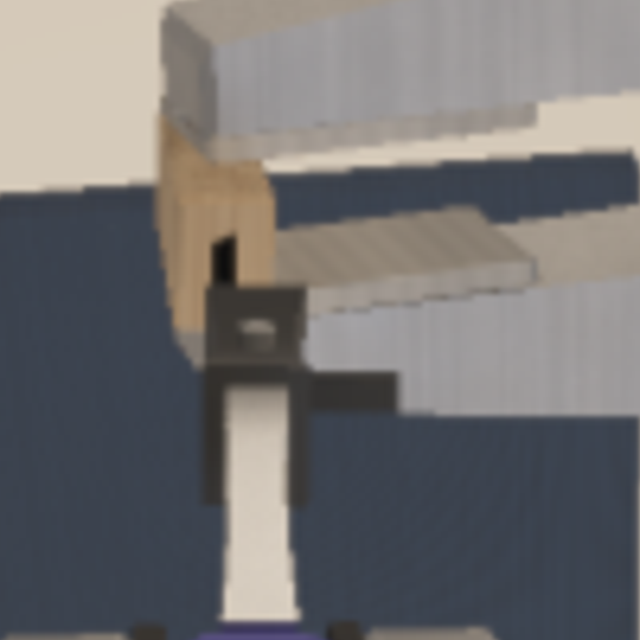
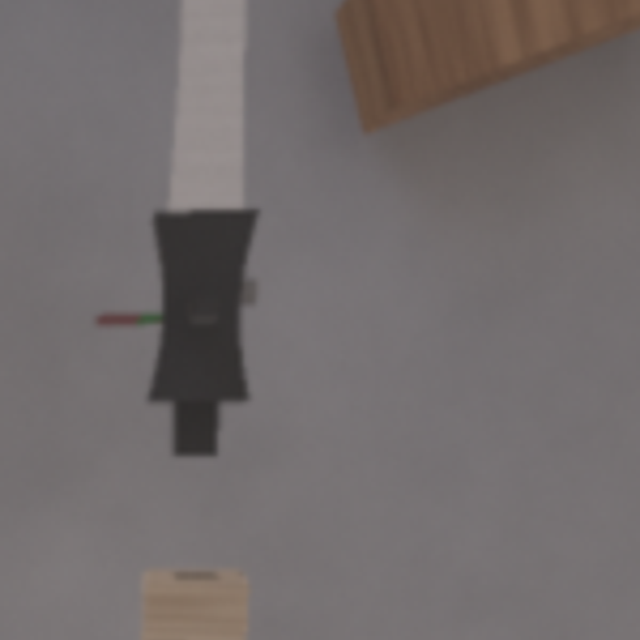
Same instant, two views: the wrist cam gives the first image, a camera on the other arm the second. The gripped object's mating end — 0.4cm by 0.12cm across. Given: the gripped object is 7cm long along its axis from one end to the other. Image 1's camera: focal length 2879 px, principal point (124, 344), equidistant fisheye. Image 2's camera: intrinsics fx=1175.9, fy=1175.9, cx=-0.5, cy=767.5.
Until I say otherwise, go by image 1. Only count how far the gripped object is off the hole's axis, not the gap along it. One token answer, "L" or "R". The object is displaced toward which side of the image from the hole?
R
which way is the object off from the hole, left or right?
right
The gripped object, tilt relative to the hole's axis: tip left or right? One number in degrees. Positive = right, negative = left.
4
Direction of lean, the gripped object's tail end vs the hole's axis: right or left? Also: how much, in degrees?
4 degrees left
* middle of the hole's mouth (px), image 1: (224, 265)
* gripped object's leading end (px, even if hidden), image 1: (254, 326)
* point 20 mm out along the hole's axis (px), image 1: (248, 368)
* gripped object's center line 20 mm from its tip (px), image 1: (256, 441)
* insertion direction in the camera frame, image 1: [-0.04, -0.33, 0.94]
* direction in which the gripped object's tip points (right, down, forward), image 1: [0.04, -0.33, 0.94]
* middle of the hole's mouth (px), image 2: (194, 575)
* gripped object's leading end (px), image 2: (194, 455)
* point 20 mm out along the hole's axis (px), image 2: (205, 344)
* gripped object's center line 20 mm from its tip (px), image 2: (204, 208)
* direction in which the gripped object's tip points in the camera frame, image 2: [0.00, 0.96, 0.27]
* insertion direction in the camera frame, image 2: [0.01, 0.94, 0.34]
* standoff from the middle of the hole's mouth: 10.8 mm
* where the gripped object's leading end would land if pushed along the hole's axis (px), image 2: (189, 577)
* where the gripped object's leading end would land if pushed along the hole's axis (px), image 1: (241, 273)
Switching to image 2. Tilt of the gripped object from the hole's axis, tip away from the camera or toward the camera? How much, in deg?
4 degrees toward
